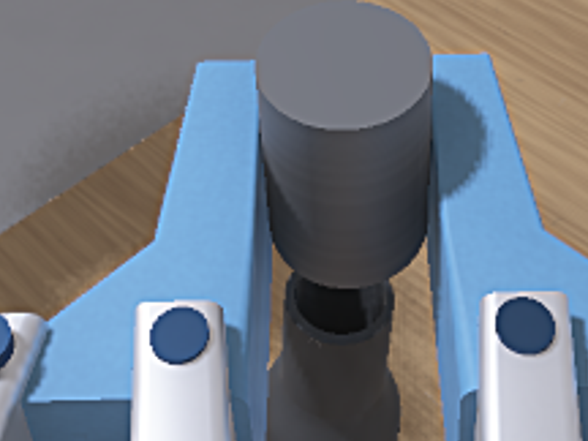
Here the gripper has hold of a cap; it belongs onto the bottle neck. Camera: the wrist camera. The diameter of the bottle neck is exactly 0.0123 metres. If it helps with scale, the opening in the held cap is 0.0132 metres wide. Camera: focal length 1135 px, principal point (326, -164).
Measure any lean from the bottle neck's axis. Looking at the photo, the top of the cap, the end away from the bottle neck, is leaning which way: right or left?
left
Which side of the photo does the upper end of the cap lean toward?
The left.
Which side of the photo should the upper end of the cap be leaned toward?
The right.
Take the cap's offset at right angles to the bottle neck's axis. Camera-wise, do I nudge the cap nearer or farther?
farther
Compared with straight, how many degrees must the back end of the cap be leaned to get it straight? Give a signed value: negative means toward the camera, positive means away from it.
+6°
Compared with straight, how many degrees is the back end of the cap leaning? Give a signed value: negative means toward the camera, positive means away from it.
-6°
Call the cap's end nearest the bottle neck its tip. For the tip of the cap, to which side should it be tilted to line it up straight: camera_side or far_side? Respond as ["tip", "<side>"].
["tip", "camera_side"]
